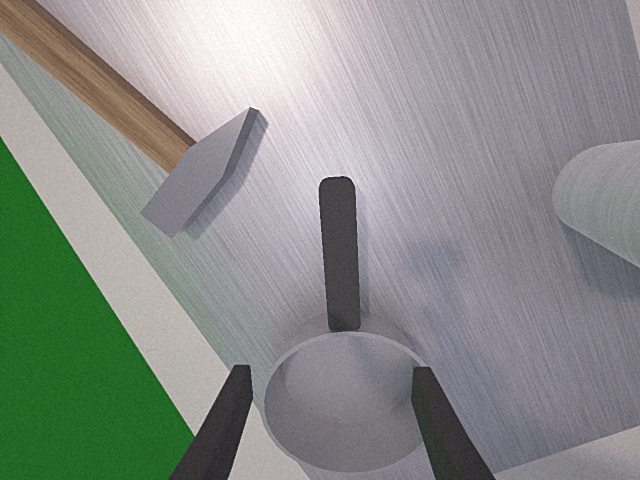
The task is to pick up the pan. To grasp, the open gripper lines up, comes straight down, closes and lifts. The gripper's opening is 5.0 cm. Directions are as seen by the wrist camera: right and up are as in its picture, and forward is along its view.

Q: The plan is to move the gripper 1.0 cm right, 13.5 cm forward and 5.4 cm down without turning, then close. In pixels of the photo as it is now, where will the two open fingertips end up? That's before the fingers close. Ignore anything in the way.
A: (304, 375) and (372, 375)

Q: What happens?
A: The fingers miss it, and close on air.
